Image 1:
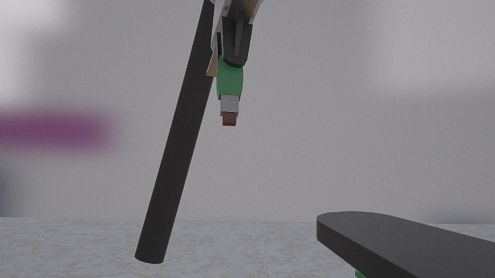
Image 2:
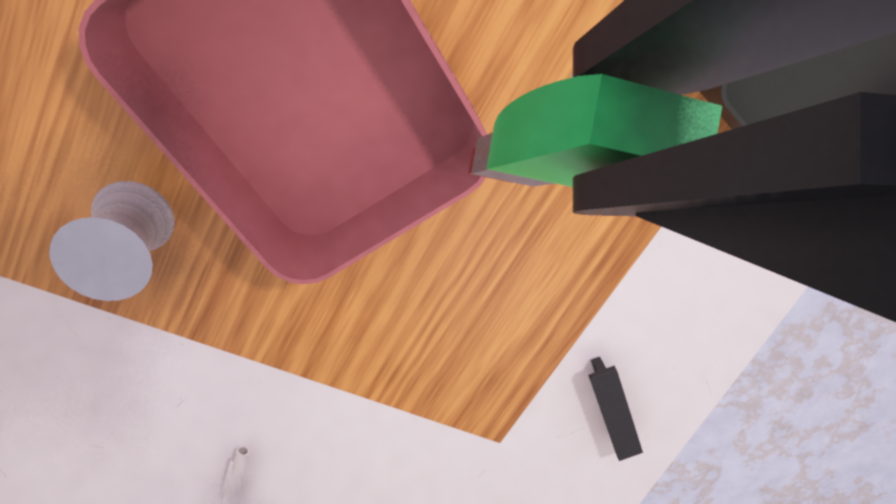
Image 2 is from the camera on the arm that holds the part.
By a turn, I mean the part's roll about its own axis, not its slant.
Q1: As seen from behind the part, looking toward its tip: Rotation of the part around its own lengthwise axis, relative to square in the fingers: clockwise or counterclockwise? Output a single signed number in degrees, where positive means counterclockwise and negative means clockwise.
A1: -10

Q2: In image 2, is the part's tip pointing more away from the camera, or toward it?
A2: Away

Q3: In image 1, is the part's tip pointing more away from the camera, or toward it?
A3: Toward

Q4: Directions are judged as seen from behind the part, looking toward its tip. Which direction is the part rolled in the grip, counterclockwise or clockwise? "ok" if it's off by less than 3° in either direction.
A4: Clockwise

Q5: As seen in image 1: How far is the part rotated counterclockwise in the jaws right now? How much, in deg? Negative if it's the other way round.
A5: 10
